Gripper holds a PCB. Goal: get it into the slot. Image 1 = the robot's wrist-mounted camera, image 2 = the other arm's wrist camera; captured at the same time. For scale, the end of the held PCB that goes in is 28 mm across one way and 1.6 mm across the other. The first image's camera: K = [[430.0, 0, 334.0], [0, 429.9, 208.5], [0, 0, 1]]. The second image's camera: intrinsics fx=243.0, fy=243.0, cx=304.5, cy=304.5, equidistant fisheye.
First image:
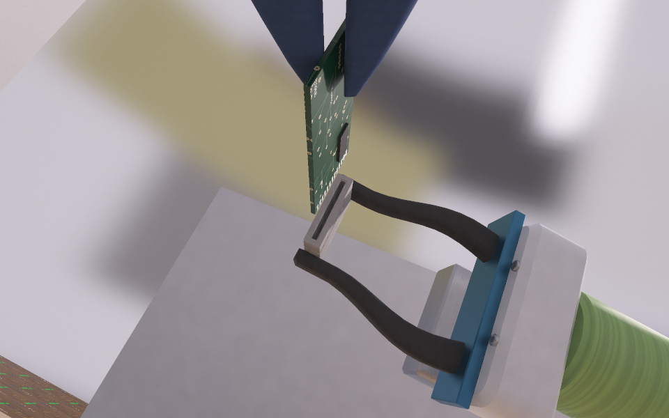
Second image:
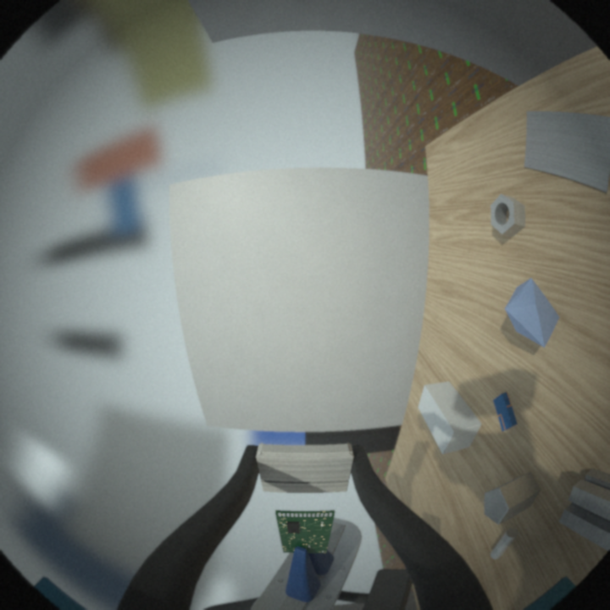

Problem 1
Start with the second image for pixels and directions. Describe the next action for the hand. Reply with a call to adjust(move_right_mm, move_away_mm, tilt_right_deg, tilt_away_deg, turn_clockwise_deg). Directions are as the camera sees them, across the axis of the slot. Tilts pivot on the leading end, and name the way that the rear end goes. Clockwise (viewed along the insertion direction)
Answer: adjust(-0.1, 0.0, 0, 0, 0)
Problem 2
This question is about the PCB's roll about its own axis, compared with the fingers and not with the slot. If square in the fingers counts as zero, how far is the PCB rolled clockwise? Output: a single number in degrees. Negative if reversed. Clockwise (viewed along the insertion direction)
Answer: 25
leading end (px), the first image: x=330, y=181
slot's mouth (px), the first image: x=329, y=208
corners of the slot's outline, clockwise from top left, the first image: x=341, y=179, x=345, y=181, x=316, y=239, x=311, y=237
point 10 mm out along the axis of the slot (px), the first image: x=329, y=198
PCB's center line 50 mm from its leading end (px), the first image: x=333, y=87
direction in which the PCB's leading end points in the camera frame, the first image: [-0.03, 0.41, 0.91]
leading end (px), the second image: x=305, y=512
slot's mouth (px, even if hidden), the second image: x=304, y=486
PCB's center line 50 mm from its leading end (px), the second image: x=304, y=545
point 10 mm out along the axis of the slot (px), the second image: x=304, y=498
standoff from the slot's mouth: 0.024 m
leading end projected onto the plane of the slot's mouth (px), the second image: x=305, y=486
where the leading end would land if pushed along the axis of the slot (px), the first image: x=329, y=209
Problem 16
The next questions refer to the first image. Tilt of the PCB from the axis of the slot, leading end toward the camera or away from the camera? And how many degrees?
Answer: 0°
